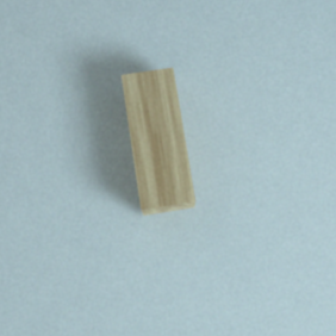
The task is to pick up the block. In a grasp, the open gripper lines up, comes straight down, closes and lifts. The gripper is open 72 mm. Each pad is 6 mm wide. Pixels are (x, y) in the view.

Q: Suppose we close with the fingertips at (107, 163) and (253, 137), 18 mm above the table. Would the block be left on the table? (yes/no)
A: no
